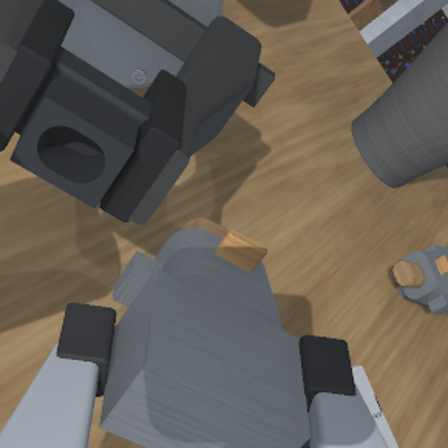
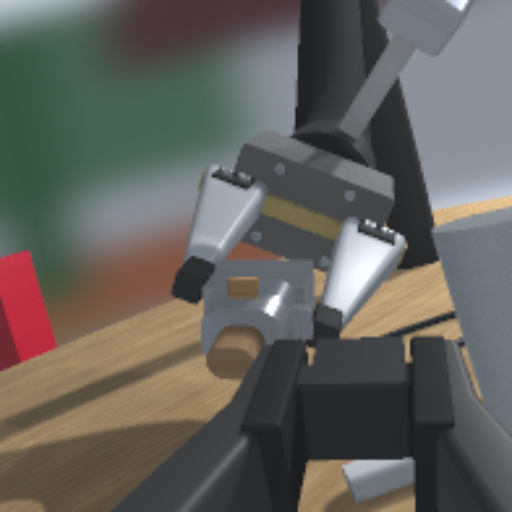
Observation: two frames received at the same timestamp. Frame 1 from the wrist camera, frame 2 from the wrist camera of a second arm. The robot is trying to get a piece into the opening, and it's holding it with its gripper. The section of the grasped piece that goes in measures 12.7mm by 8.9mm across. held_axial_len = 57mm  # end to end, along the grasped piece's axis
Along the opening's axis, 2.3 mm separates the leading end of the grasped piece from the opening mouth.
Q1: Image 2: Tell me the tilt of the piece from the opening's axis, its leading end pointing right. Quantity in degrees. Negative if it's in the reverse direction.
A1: 1.0
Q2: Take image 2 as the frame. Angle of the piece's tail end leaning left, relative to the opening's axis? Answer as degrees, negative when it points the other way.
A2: 1.0
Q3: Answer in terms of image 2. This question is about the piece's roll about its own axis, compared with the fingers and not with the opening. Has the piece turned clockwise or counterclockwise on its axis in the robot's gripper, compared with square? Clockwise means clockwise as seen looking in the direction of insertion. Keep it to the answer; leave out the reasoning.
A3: clockwise
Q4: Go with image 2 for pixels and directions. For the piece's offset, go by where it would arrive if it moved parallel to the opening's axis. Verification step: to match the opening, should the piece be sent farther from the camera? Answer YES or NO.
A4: NO
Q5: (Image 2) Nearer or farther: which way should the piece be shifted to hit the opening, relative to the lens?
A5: Nearer
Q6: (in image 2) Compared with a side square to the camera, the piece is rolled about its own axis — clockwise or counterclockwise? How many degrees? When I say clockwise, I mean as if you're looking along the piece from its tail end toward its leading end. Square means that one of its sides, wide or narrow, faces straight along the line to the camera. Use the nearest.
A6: clockwise, 27.9°
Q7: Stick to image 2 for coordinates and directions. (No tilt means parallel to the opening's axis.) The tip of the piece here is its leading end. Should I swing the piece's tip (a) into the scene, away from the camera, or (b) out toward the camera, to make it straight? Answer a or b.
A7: a
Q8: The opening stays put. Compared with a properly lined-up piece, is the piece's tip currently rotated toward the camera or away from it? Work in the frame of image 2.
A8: The tip is rotated 2.0° toward the camera.
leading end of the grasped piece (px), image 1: [207, 239]
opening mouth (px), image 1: [71, 155]
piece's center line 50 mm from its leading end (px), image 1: [205, 402]
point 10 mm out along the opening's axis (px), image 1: [64, 177]
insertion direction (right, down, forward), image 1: [0.01, -0.60, 0.80]
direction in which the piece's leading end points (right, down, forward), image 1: [0.00, -0.63, 0.78]
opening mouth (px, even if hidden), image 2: [363, 367]
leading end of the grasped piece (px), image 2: [230, 364]
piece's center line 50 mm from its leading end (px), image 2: [264, 291]
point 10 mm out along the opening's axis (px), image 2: [365, 348]
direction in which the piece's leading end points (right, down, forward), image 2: [0.05, 0.35, -0.94]
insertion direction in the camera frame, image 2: [0.03, 0.37, -0.93]
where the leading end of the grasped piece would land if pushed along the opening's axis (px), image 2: [228, 368]
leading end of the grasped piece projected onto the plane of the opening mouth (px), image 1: [208, 233]
